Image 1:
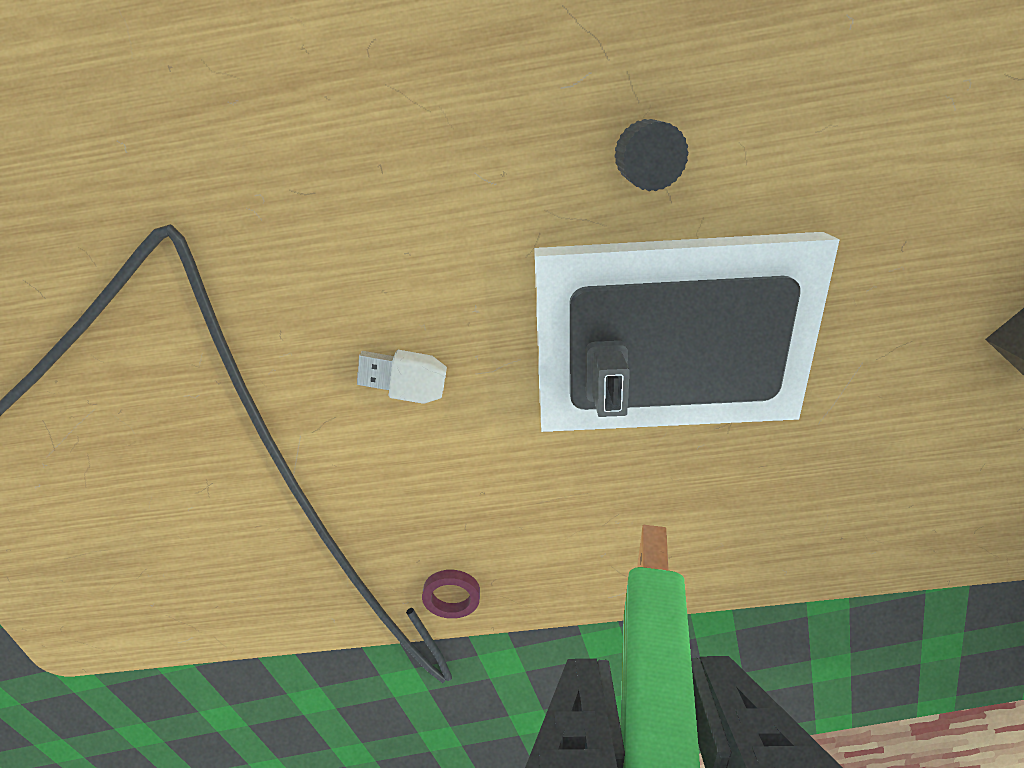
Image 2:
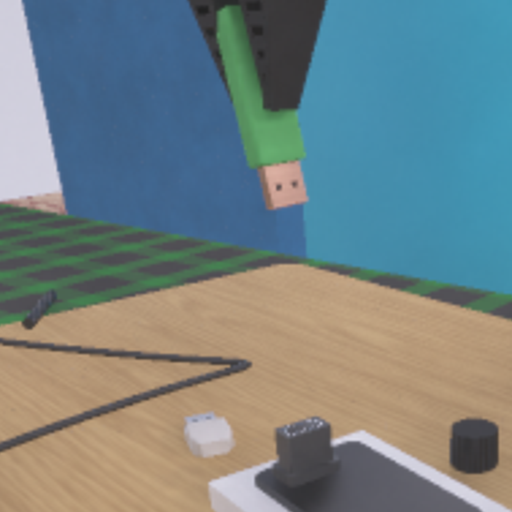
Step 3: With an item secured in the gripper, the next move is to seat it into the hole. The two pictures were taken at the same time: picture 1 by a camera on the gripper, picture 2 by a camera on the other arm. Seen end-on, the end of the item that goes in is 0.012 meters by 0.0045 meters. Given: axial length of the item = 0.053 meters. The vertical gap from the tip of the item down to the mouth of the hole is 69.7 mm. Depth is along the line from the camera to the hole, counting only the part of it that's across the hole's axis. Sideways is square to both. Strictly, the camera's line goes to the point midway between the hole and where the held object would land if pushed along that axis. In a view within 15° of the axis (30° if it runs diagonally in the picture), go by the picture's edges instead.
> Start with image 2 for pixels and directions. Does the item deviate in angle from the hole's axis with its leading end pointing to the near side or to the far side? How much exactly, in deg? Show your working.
If it were straight, the item would be seen about 80° from end-on
It's seen about 89° from end-on
Its rear end leans 89 - 80 = 9° to the far side, so its leading end points to the near side
Answer: near side, 9 degrees
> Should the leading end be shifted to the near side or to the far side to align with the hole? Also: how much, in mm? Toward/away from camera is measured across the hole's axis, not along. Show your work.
Image 2: leading end at (287, 205), hole at (302, 426)
Image 1: leading end at (651, 546), hole at (613, 393)
Let g be the gap along the axis, d the offset away from image 2's camera, and s the offset to the right in image 2
s ≈ 1.5 mm
In image 2 it looks 66.0 mm out along the axis: 0.91 g + 0.41 d = 66.0
In image 1 it looks 31.3 mm out along the axis: 0.51 g - 0.64 d - 0.57 s = 31.3
Solving: g = 70.0 mm, d = 5.6 mm
Answer: near side, 5.6 mm
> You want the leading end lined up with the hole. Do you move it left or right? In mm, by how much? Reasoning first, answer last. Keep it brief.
Leading end at (287, 205), hole at (302, 426)
Gap along the axis ≈ 69.7 mm
Pushed straight in, it lands at (306, 419)
Its miss has a component of 4.5 px right
Scale that way ≈ 2.99 px/mm
Offset = 4.5 / 2.99 = 1.5 mm
Answer: left, 1.5 mm
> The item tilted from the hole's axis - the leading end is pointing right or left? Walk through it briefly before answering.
Leading end at (287, 205)
20 mm back along its center line: (271, 134)
If it were straight, that would be at (281, 133)
The difference has a component of 10.2 px left
At about 3.48 px/mm, that's 10.2 / 3.48 = 2.9 mm
Its rear end leans asin(2.9 / 20) = 8° that way, so its leading end points right
Answer: right
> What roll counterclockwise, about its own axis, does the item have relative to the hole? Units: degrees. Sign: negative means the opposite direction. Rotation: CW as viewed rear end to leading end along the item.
-2
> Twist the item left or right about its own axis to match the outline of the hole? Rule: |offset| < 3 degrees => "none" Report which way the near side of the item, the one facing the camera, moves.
none
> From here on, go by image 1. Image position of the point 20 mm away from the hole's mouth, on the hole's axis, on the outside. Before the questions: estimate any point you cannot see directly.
(625, 427)
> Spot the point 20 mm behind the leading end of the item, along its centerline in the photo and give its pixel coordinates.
(653, 636)
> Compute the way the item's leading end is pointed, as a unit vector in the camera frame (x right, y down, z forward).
[0.19, -0.52, 0.83]
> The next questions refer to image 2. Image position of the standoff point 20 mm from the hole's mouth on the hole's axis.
(297, 369)
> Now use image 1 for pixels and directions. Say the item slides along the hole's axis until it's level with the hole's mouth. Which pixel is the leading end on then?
(600, 382)
